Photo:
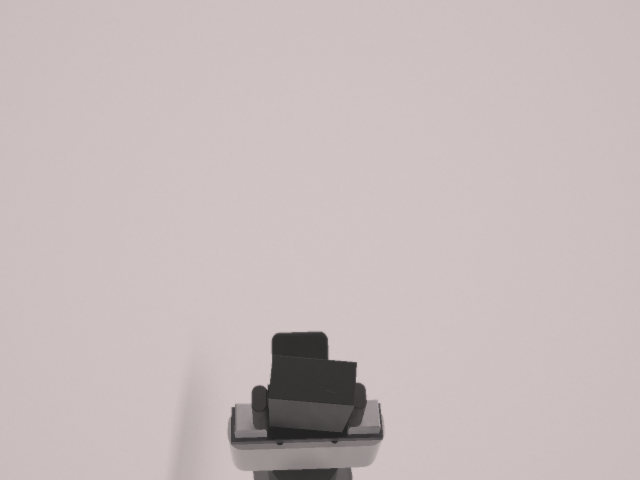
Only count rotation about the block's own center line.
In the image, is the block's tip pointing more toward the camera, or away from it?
toward
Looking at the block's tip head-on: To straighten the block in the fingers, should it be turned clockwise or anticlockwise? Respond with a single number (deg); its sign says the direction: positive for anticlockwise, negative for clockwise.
6
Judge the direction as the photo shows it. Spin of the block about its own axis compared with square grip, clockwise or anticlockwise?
clockwise
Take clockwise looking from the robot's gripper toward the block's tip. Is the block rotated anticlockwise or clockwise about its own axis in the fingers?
anticlockwise
